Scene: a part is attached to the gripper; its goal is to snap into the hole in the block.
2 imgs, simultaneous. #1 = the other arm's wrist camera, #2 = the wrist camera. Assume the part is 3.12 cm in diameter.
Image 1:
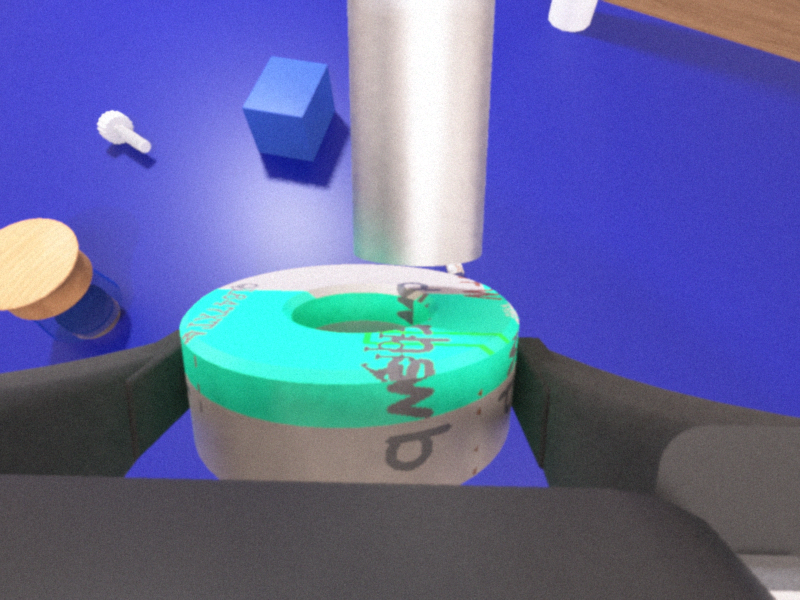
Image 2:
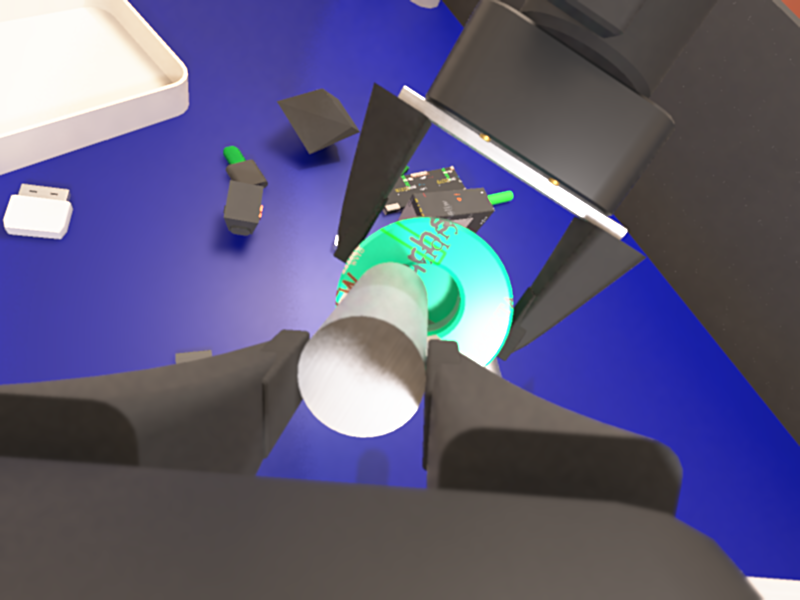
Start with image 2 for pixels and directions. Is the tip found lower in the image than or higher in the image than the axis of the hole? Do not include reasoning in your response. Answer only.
Higher
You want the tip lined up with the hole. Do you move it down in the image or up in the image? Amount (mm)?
Down, 3.6 mm
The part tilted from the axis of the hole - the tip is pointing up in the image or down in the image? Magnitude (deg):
Up, 1.2°
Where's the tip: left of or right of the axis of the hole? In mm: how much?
Left, 13.6 mm
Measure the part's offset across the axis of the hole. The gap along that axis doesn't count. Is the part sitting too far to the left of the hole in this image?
Yes
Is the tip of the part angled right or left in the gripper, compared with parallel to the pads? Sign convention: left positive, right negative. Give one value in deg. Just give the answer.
0.0
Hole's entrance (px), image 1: (361, 304)
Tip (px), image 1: (417, 251)
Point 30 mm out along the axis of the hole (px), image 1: (359, 178)
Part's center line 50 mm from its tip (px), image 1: (420, 23)
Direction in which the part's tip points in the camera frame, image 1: [-0.01, 0.96, 0.28]
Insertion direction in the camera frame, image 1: [-0.02, 0.95, 0.30]
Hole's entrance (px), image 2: (423, 301)
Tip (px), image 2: (390, 299)
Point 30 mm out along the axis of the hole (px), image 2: (422, 317)
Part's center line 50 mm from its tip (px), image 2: (378, 333)
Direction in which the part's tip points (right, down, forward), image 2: [0.04, -0.21, 0.98]
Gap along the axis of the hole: 12.6 mm
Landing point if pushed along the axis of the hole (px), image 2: (393, 293)
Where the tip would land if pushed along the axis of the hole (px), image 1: (416, 300)
